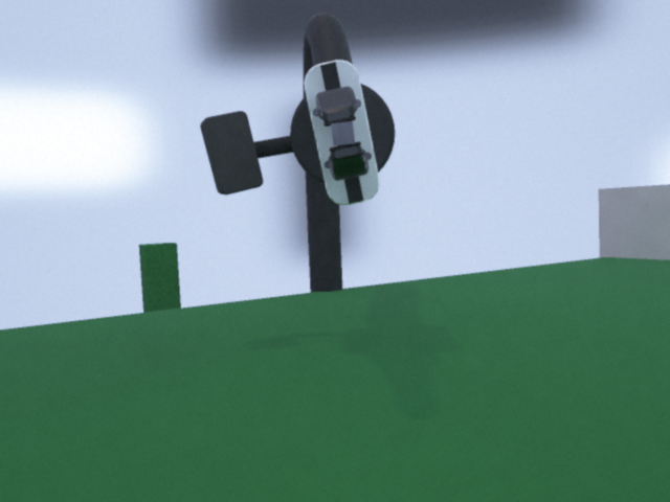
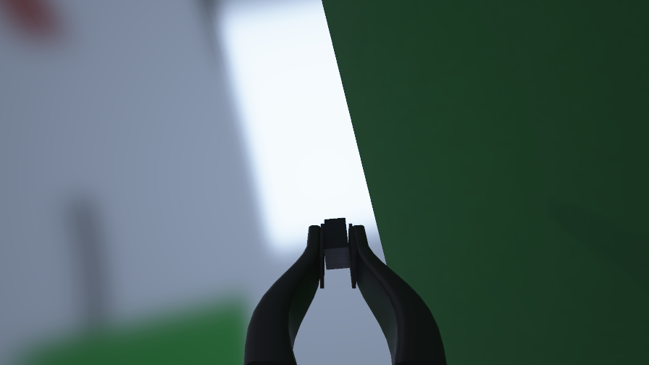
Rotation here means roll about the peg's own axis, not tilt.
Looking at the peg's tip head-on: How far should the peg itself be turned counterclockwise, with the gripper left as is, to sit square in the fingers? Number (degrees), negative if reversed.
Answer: 5

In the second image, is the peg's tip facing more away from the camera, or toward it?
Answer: Away

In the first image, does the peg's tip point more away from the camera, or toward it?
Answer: Toward

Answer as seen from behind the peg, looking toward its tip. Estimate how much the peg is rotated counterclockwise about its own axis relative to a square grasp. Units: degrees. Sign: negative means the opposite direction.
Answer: 5
